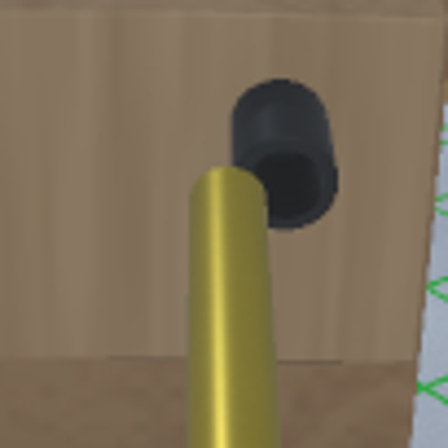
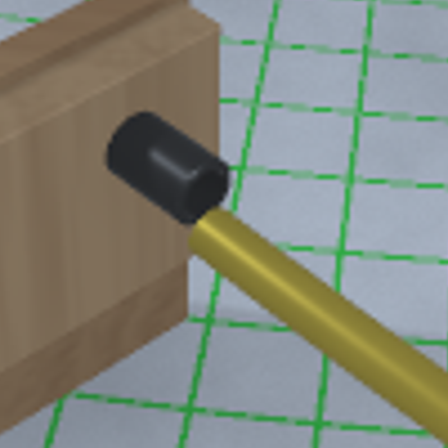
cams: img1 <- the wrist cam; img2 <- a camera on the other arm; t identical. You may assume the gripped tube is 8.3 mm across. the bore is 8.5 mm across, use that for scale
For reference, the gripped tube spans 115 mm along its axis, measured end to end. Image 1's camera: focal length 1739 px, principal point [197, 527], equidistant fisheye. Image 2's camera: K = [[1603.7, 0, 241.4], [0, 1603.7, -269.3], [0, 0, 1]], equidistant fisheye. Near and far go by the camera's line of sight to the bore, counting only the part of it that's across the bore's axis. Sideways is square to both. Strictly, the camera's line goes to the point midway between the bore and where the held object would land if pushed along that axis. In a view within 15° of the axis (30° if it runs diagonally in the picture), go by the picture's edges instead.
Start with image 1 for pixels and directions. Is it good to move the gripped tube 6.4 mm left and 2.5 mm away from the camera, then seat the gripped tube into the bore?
No. That move goes the wrong way. Swing the gripped tube's back end 3 degrees toward the camera, pivoting on its leading end. Shift the gripped tube 6.4 mm right and 2.5 mm away from the camera. Then guide it straight in.
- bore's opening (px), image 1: [285, 185]
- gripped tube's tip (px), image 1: [227, 201]
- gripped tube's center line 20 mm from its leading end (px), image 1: [230, 301]
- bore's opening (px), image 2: [205, 194]
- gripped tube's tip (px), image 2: [209, 230]
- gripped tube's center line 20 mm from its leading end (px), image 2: [306, 304]
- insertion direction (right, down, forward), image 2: [-0.70, -0.31, 0.65]
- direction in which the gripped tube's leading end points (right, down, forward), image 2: [-0.69, -0.35, 0.63]
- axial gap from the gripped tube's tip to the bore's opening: 8.0 mm
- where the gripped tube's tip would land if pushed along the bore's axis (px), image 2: [172, 204]
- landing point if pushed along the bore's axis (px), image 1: [226, 168]
